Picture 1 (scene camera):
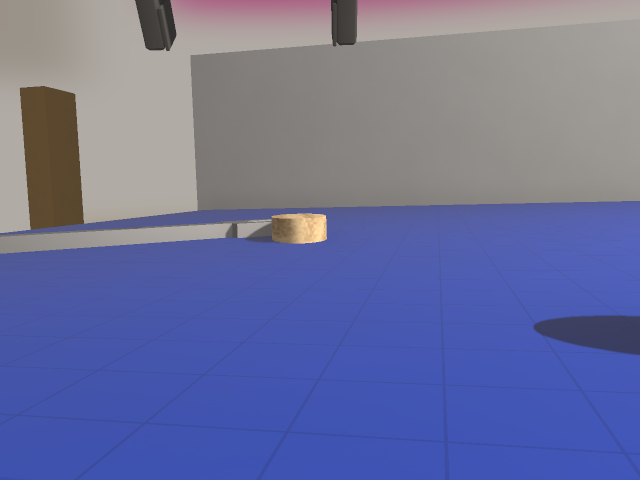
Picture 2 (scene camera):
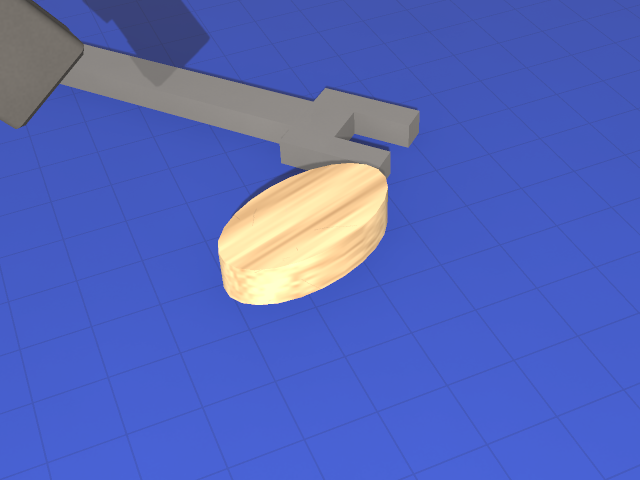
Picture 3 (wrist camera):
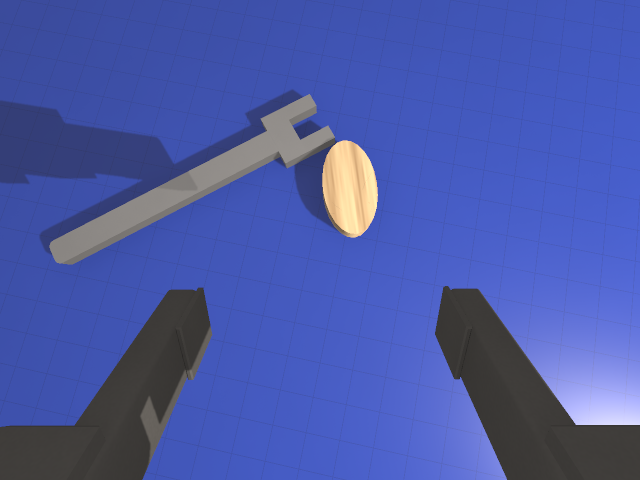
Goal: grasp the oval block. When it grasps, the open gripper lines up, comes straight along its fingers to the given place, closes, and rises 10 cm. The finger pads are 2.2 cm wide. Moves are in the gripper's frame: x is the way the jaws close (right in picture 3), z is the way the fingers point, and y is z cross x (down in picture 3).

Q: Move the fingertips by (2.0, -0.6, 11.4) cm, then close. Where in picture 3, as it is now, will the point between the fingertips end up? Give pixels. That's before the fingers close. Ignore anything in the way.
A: (351, 195)

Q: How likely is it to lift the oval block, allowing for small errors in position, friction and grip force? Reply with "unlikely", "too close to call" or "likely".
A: unlikely

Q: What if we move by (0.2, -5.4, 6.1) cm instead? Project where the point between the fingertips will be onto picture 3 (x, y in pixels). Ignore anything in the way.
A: (326, 135)

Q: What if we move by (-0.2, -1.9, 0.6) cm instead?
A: (316, 259)

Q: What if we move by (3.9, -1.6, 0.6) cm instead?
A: (426, 264)

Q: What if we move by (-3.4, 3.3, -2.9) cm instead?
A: (226, 439)
